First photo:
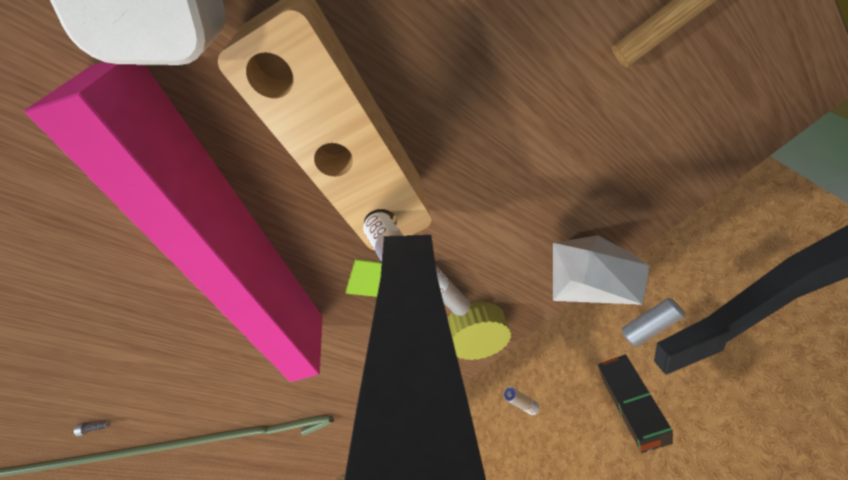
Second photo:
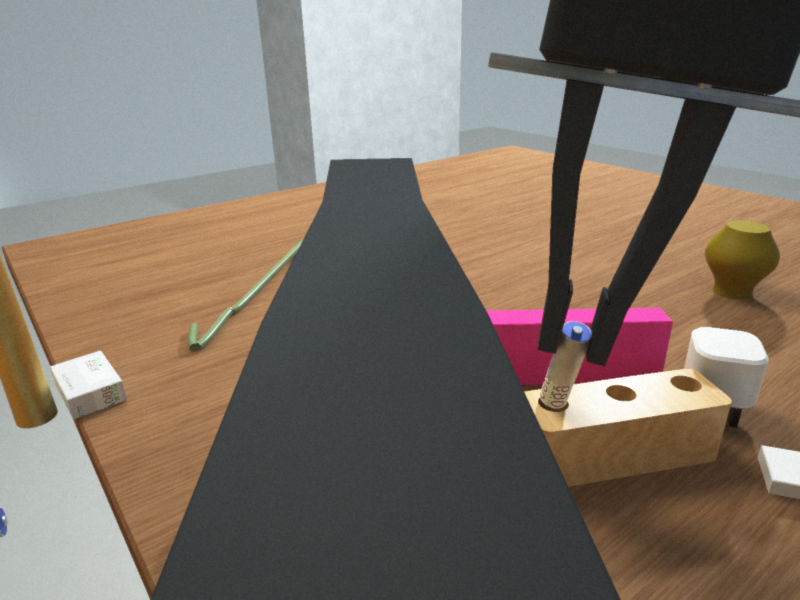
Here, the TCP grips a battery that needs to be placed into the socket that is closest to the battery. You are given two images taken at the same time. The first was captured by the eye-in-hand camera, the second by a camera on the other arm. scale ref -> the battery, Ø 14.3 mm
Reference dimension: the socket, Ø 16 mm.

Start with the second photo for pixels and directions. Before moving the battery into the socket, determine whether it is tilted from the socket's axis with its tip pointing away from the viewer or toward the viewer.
away
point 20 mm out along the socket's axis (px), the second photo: [556, 370]
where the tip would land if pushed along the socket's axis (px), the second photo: [552, 401]
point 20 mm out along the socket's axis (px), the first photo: [383, 250]
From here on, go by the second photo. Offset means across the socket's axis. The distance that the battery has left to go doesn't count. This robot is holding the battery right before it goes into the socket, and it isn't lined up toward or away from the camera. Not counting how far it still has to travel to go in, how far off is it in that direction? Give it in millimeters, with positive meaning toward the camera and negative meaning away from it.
-1 mm
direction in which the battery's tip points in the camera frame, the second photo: [-0.05, 0.74, 0.67]
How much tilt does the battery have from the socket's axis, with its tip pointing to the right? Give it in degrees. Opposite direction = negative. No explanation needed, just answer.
-8.6
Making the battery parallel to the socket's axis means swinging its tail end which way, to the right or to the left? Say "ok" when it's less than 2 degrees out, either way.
left
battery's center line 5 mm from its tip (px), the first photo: [380, 230]
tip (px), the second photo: [553, 398]
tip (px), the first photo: [377, 225]
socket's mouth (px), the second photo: [553, 402]
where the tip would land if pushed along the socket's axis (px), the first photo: [377, 223]
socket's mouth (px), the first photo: [380, 222]
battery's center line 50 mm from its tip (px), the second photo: [577, 331]
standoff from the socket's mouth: 2 mm
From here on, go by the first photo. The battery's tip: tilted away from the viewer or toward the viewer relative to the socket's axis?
away
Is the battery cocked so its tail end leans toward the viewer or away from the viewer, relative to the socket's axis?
toward
